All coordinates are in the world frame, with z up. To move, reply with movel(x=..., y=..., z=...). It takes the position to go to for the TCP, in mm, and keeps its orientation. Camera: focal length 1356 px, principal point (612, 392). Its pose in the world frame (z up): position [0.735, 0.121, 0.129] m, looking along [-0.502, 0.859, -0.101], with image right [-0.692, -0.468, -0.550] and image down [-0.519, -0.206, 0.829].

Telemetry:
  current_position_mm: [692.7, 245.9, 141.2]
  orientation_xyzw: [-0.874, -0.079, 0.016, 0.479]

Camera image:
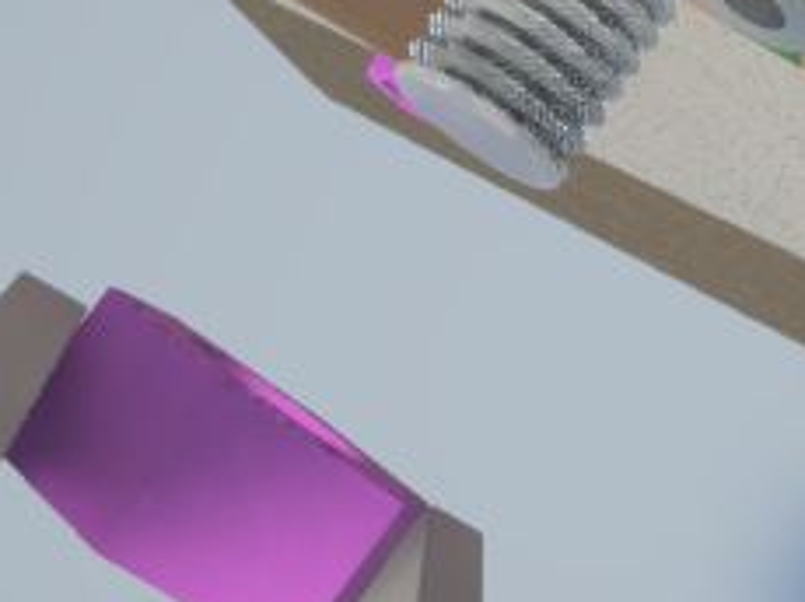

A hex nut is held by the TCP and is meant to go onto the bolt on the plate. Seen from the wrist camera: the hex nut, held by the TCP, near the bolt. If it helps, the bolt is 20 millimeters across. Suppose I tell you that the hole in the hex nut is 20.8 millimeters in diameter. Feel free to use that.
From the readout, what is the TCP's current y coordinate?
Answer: 245.9
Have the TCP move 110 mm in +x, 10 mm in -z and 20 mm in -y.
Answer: movel(x=802.7, y=225.9, z=131.2)
